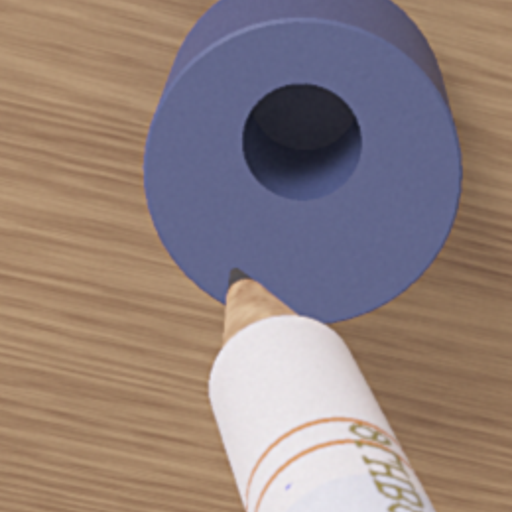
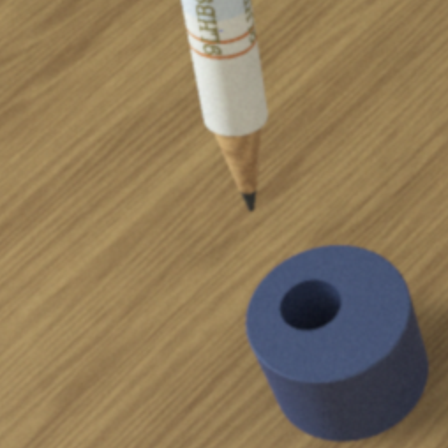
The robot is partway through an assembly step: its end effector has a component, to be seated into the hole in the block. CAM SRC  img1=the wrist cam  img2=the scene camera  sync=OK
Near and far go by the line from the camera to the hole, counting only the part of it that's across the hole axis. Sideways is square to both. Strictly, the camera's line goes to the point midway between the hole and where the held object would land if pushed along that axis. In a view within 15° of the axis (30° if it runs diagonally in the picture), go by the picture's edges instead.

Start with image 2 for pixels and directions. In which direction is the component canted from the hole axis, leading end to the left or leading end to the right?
Left

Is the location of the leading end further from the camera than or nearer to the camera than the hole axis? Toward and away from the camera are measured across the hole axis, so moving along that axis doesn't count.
Nearer

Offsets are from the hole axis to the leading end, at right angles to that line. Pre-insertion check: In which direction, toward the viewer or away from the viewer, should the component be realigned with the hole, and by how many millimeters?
Away from the viewer, 5.8 mm

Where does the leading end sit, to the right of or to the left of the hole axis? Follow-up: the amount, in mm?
Left, 6.6 mm

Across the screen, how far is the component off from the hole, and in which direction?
6.6 mm to the left

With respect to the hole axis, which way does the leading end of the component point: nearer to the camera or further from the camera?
Nearer

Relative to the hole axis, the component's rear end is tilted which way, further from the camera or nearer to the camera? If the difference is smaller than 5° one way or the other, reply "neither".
Further

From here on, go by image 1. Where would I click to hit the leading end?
(235, 273)

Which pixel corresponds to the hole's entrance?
(301, 142)

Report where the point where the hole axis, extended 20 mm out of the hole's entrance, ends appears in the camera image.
(300, 175)

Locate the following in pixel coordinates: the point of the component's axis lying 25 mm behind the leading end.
(265, 342)

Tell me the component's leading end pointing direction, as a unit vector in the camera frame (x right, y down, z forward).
[-0.22, -0.47, 0.86]

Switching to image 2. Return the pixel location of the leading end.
(251, 209)

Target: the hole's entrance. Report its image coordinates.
(310, 304)

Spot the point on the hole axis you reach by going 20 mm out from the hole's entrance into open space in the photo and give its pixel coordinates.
(298, 273)

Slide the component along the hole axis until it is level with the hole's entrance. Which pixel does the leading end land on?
(298, 323)

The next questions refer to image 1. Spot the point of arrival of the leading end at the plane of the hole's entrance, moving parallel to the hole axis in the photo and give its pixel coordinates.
(255, 142)
